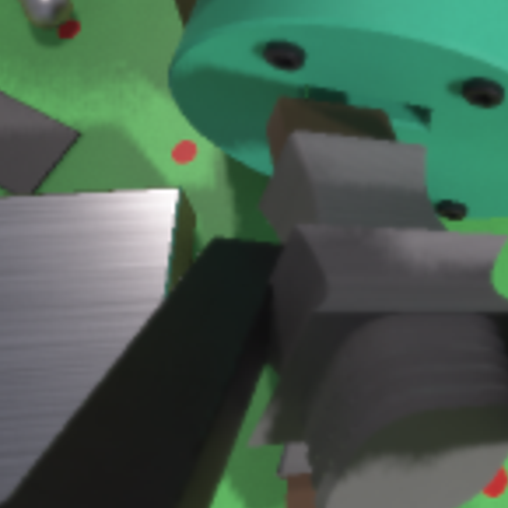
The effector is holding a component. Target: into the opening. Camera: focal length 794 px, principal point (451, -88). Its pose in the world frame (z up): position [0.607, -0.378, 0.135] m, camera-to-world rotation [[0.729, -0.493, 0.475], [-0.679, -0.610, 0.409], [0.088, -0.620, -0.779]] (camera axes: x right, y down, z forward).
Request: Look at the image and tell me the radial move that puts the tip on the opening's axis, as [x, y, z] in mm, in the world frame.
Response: [3.1, -3.9, -4.0]

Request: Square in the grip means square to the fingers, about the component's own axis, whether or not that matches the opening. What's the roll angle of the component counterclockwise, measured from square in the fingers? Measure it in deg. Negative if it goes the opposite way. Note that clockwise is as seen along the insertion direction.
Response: -18.7

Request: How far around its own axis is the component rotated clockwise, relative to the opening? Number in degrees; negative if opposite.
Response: 22.2

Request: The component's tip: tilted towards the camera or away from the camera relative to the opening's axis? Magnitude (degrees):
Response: Away, 28.3°

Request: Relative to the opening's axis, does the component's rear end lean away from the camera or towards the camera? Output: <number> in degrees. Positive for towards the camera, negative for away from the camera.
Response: 28.3

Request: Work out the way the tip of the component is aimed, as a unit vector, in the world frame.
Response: [0.38, 0.84, -0.39]

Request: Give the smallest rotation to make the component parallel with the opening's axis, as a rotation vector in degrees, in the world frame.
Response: [15, -19, -26]

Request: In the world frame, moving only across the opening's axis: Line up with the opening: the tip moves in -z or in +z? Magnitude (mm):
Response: -z, 4.0 mm

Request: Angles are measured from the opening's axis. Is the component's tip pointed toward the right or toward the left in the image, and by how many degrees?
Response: Toward the left, 22.0°

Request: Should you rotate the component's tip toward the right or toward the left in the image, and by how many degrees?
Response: Toward the right, 22.0°

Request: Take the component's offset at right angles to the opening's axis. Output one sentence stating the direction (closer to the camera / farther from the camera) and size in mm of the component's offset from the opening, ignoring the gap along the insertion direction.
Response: The component is 3.4 mm closer to the camera.

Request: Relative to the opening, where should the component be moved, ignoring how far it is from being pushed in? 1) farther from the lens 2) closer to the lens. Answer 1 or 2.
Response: 1
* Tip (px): (326, 116)
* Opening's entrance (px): (364, 108)
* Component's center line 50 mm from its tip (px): (421, 441)
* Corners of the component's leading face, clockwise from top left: (279, 95), (382, 109), (370, 135), (267, 123)
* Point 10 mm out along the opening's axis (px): (349, 167)
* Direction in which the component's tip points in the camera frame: [-0.33, -0.46, 0.83]
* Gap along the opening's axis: 4.3 mm
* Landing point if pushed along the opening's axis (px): (333, 91)
